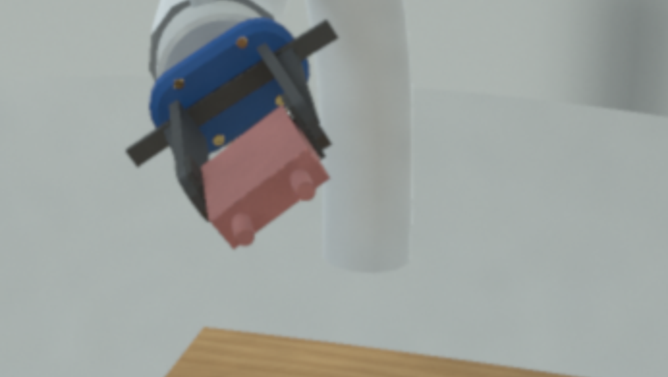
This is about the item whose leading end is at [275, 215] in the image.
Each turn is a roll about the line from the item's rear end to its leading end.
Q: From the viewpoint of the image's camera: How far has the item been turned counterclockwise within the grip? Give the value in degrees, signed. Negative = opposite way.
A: 5
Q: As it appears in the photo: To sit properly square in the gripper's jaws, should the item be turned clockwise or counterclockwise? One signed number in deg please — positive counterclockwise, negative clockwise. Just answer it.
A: -5
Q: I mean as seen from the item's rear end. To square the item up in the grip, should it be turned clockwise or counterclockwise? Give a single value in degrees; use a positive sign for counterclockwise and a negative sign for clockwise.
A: 5
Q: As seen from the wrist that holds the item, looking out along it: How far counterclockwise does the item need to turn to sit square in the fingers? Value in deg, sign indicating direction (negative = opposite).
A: 5
